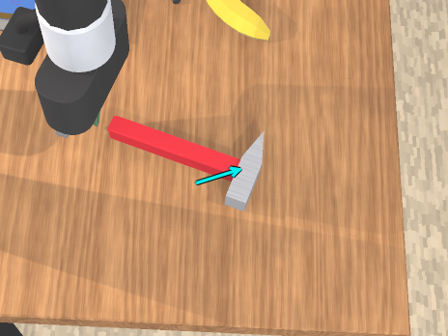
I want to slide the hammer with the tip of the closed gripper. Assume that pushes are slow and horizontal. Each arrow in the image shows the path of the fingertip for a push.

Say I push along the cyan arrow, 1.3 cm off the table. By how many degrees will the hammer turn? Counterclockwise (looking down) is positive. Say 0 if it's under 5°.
-14
